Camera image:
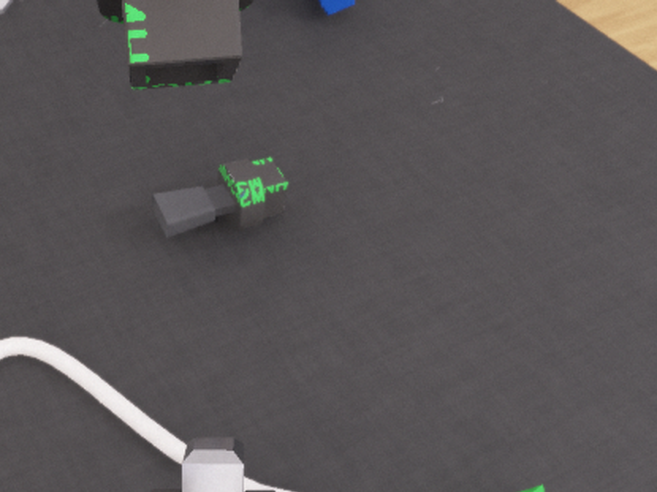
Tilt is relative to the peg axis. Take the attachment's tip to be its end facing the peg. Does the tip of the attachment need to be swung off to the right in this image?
No.
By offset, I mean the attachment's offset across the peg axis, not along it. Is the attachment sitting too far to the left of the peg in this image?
Yes
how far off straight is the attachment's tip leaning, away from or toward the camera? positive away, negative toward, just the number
-5°
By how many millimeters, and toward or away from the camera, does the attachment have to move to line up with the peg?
5.3 mm away from the camera.
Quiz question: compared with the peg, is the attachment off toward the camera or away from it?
Toward it
